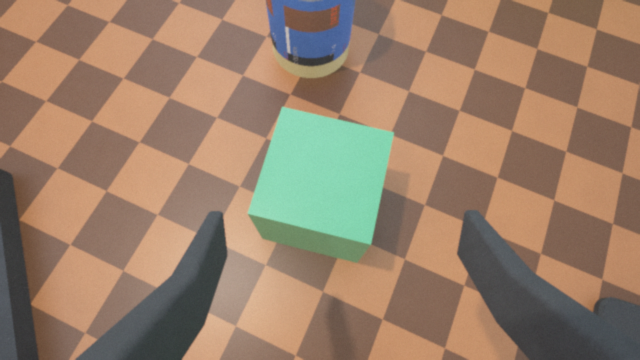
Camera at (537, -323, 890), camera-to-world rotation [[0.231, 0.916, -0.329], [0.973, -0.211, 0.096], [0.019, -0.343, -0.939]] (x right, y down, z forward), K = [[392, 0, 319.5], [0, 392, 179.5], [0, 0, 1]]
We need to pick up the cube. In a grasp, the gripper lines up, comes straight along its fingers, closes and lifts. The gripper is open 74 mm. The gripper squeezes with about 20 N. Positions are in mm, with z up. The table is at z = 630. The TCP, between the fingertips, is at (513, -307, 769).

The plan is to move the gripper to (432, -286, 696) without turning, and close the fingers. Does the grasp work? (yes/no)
no

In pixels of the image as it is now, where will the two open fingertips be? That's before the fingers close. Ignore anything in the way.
(267, 114) and (399, 114)

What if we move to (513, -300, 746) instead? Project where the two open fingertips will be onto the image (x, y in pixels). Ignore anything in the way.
(256, 243) and (455, 242)

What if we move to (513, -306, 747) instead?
(241, 246) and (443, 245)

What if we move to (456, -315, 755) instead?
(190, 105) and (378, 105)

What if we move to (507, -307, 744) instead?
(236, 233) and (431, 232)
